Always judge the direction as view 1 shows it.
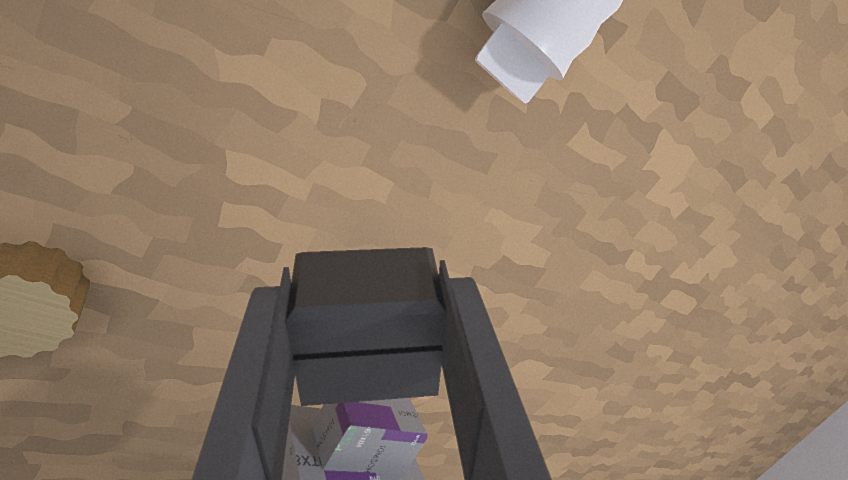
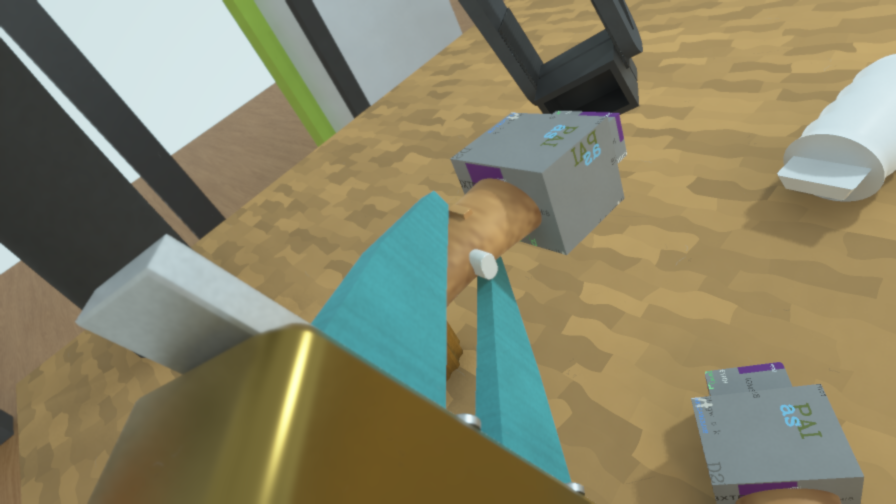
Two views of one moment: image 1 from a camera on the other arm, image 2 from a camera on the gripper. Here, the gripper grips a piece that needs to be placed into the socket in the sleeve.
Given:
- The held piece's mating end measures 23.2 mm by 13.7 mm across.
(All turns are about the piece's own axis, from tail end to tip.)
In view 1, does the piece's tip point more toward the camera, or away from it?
toward
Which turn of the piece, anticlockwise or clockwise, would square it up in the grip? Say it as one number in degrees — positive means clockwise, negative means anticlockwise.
6
